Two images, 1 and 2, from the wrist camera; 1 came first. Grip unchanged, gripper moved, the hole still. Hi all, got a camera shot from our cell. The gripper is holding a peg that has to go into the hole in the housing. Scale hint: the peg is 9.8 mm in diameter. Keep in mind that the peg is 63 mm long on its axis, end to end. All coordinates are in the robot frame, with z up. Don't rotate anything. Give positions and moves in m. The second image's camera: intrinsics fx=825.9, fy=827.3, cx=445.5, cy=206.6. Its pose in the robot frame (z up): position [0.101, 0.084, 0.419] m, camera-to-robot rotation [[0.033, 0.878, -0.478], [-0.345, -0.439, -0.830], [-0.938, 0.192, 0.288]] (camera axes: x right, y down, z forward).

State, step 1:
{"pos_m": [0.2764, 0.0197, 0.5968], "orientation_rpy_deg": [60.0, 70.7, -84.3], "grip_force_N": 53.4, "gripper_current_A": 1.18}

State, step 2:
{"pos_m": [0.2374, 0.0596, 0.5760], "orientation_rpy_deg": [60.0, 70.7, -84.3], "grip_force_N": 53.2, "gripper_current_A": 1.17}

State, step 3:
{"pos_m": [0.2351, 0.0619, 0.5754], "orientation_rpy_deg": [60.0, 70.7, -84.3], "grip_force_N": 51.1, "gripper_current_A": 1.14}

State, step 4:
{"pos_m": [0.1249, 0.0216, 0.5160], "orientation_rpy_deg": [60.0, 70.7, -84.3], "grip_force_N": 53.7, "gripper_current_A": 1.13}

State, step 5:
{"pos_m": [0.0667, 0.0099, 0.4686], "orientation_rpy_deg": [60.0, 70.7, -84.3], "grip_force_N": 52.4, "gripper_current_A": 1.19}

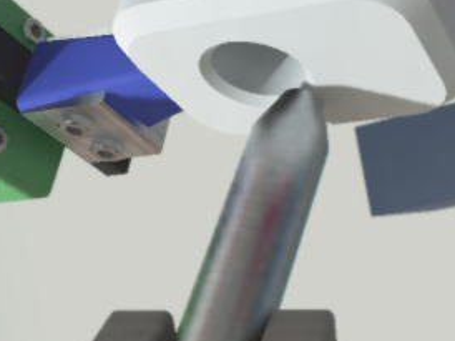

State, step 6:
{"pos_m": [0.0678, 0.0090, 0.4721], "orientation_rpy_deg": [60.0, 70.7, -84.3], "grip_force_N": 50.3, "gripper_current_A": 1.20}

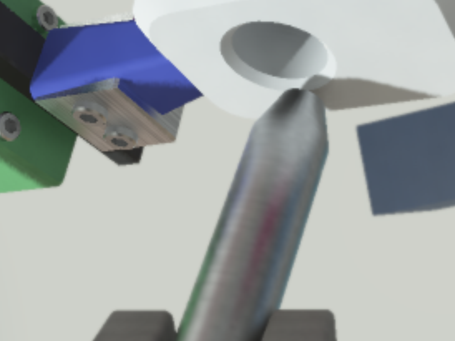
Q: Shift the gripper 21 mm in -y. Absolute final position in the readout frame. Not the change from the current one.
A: [0.0678, -0.0120, 0.4721]
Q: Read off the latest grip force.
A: 50.3 N
